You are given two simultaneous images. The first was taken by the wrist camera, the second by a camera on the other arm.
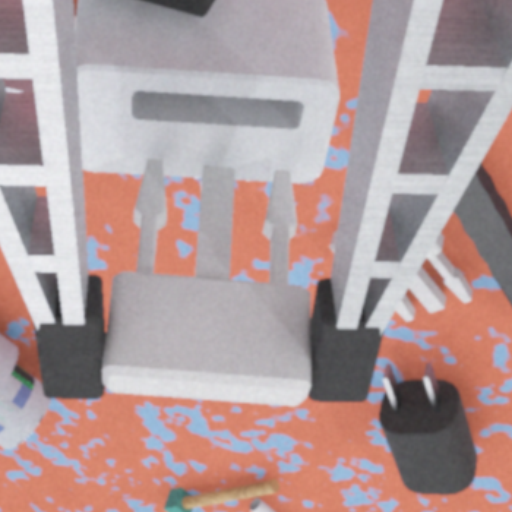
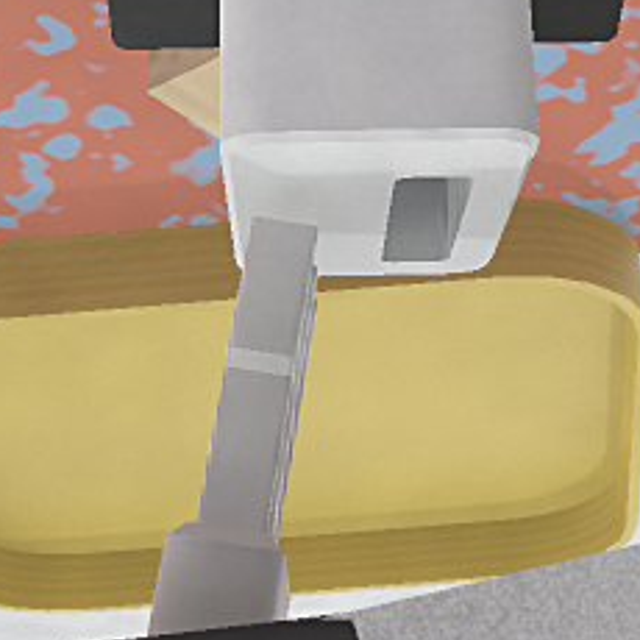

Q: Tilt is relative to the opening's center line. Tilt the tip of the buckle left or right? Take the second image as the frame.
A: Left

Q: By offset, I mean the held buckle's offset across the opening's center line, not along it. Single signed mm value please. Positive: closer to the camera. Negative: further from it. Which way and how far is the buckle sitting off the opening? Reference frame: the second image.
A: -0.6

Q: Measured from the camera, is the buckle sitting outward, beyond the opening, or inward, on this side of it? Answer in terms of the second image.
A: Outward

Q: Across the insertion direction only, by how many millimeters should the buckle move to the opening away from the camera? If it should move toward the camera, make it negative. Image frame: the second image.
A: -0.6 mm

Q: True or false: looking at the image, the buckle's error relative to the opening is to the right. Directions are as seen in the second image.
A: False

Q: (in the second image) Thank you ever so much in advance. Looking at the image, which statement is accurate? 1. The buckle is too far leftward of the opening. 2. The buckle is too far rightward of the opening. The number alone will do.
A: 1

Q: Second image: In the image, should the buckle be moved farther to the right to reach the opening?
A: Yes

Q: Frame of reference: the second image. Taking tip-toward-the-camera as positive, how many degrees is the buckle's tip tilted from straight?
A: -3 degrees

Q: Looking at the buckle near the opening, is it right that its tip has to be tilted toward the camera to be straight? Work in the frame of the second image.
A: Yes
